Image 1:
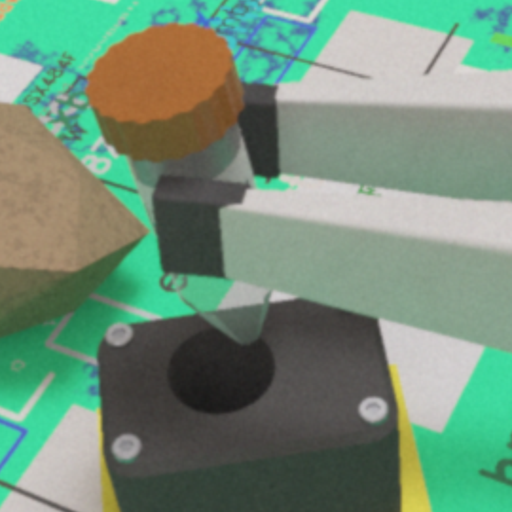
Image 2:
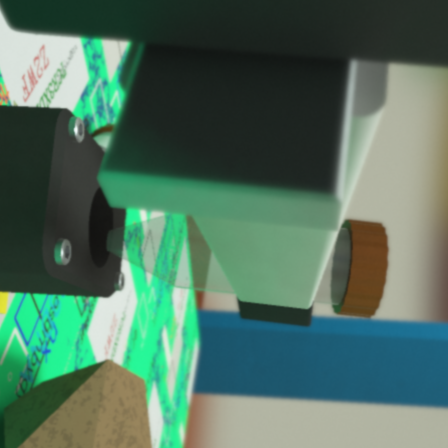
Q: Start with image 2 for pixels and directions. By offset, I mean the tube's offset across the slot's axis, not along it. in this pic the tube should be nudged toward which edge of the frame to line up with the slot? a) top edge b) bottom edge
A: a
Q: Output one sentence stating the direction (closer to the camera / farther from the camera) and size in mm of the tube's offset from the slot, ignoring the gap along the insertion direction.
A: The tube is 7.3 mm closer to the camera.
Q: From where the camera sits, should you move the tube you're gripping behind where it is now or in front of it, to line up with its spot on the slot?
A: Behind
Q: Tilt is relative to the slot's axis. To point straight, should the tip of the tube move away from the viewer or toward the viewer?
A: away
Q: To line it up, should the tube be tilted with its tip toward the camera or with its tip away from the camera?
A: Tilt it 6° with its tip away from the camera.
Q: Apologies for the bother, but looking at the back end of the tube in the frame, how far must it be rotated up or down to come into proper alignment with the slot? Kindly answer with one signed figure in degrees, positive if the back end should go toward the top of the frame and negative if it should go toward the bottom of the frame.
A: +4°
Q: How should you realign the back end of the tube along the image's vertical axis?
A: Tilt it up
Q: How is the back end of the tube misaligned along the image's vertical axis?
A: Tilted down
